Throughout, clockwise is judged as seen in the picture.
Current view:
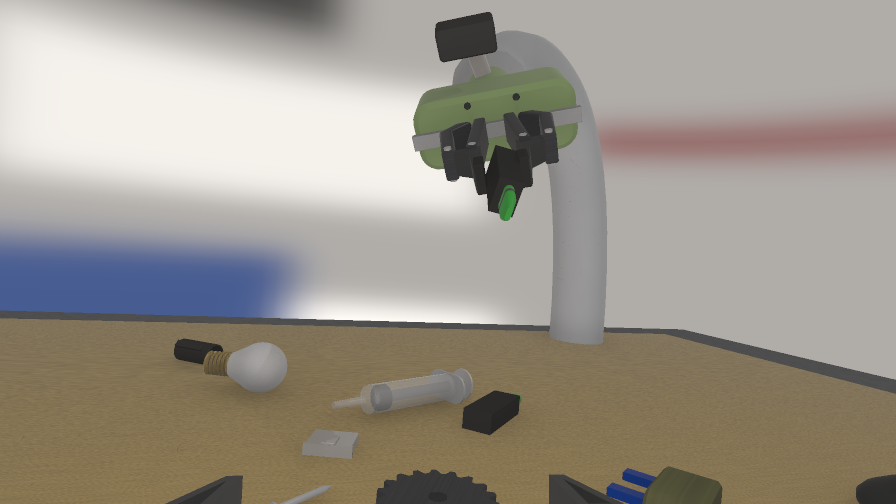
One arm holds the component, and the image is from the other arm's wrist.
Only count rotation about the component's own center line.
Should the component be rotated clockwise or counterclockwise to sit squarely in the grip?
Counterclockwise

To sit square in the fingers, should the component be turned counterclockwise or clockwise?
Counterclockwise
